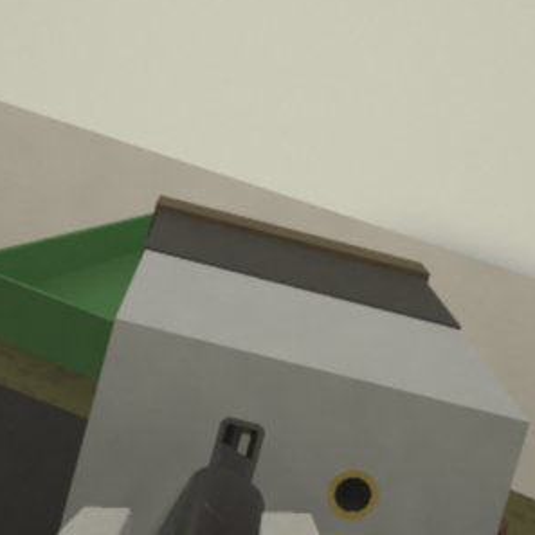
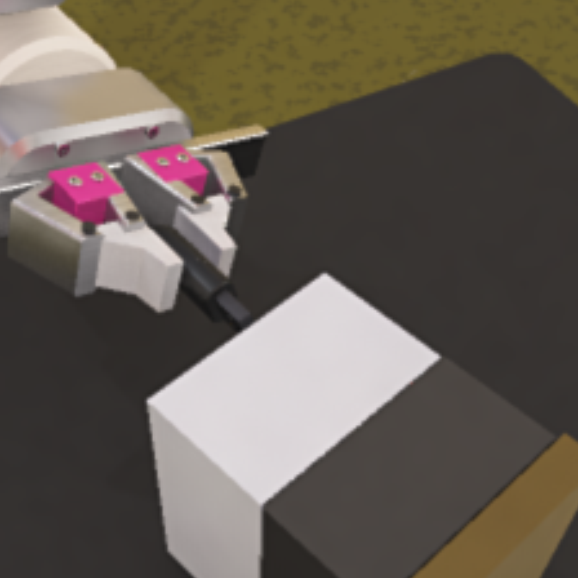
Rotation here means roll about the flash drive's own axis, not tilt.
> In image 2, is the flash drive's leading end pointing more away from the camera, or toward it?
Toward
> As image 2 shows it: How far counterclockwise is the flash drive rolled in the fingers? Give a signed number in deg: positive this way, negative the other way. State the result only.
31
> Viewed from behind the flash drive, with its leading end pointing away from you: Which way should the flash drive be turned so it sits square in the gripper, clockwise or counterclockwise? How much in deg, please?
Counterclockwise, 31 degrees
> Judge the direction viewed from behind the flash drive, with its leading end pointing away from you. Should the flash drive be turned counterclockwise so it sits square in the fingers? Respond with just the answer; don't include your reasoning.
Yes
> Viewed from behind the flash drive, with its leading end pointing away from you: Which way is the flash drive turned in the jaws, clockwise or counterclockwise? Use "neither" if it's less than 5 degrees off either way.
Clockwise
